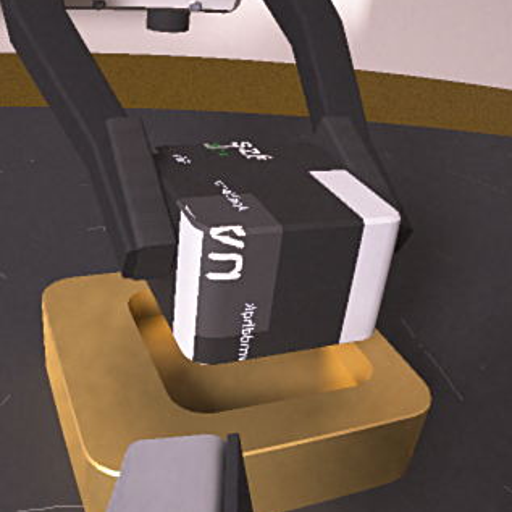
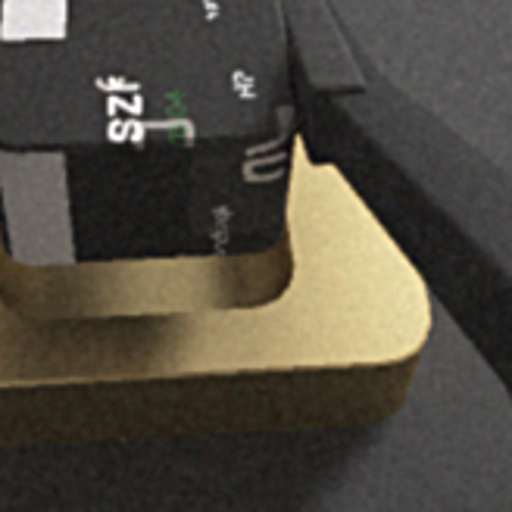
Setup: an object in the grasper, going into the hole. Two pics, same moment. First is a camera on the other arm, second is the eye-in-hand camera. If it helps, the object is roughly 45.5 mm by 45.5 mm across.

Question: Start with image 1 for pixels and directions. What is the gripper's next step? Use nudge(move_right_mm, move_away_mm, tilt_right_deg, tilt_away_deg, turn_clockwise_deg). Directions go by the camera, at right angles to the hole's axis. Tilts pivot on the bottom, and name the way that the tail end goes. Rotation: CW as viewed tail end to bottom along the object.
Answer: nudge(-0.3, 0.4, 0, 0, 0)

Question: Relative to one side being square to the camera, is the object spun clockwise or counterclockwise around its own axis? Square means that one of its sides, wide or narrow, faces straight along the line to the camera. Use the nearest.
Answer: Counterclockwise

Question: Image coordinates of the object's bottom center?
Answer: (251, 297)

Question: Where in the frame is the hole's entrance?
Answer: (245, 334)

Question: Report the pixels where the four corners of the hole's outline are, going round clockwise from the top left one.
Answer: (121, 291), (293, 272), (385, 379), (179, 419)

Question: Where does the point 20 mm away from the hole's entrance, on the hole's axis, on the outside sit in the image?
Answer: (255, 262)

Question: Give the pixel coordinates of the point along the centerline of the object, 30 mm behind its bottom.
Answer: (267, 179)

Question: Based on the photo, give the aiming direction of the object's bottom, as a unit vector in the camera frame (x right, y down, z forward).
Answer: [-0.10, 0.85, 0.52]

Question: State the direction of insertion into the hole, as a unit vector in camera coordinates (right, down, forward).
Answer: [-0.11, 0.85, 0.52]

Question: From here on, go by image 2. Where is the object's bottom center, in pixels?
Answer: (139, 144)

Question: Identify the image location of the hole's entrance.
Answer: (141, 183)

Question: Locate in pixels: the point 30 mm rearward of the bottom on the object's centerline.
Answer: (136, 26)

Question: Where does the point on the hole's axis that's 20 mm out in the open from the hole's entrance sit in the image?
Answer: (139, 113)

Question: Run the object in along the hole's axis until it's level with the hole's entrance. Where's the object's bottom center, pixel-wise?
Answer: (140, 181)

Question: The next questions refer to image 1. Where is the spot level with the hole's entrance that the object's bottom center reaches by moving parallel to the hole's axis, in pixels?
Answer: (246, 335)
